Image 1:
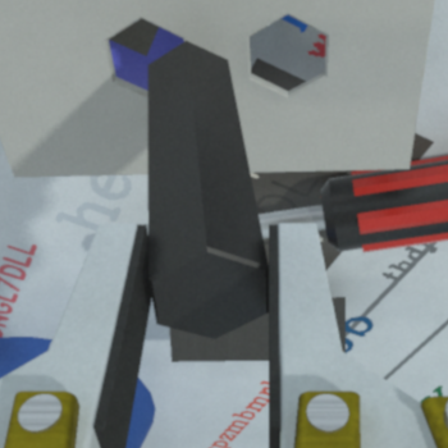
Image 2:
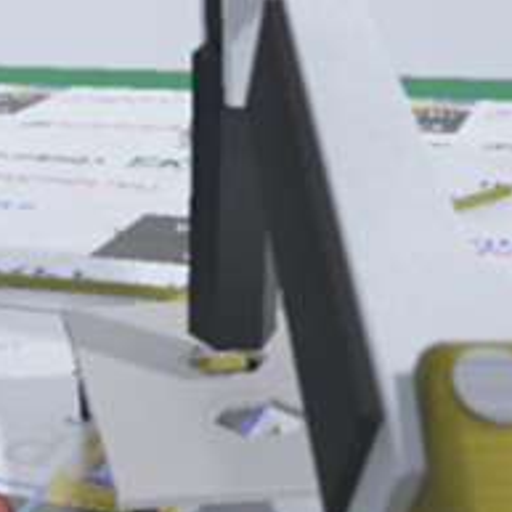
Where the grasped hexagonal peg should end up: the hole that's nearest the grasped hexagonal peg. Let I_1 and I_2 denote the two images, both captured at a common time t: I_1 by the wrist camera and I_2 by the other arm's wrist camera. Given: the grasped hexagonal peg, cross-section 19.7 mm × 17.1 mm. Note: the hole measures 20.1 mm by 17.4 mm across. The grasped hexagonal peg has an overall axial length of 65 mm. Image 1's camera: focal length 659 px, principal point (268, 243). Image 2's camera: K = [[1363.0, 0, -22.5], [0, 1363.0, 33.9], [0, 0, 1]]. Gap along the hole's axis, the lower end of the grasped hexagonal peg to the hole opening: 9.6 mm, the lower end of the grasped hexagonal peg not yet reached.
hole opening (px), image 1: (148, 60)
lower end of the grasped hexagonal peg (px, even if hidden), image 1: (189, 82)
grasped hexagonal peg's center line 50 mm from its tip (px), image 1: (204, 231)
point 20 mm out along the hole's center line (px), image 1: (135, 108)
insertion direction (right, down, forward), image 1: [0.00, -0.69, 0.72]
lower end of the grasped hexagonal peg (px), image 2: (231, 333)
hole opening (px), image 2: (223, 358)
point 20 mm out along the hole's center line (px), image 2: (220, 273)
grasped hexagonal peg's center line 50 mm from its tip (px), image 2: (237, 117)
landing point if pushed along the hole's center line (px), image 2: (232, 375)
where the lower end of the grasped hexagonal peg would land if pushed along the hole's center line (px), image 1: (193, 60)
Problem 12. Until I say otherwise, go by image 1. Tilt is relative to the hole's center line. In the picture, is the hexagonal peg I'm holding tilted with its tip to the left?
Yes
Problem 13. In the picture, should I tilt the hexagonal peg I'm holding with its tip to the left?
No
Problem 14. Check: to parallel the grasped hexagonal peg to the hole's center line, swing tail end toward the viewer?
no
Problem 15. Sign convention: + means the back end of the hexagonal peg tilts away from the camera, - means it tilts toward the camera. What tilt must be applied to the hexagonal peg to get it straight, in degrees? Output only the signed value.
+4
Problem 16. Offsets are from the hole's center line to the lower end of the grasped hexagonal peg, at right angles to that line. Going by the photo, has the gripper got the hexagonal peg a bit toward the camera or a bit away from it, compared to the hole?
A bit toward the camera, 3.1 mm.
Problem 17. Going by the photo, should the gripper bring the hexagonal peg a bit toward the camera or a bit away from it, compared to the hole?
A bit away from the camera, 3.1 mm.
